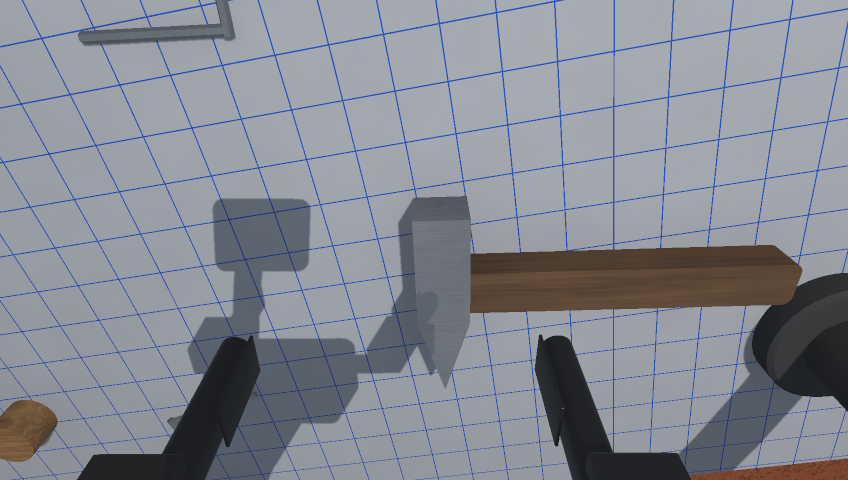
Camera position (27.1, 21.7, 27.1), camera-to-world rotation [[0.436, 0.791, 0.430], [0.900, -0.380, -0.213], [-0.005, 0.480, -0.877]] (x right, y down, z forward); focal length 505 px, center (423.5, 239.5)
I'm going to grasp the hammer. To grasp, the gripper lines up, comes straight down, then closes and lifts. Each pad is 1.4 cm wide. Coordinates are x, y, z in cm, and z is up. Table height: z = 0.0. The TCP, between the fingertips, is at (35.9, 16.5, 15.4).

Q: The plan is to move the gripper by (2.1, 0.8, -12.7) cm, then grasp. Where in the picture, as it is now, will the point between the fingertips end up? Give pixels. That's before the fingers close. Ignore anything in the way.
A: (440, 215)

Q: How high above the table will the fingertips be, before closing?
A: 2.7 cm

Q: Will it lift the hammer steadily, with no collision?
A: No.

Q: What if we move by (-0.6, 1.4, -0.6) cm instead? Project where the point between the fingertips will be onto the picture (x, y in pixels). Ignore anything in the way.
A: (430, 309)
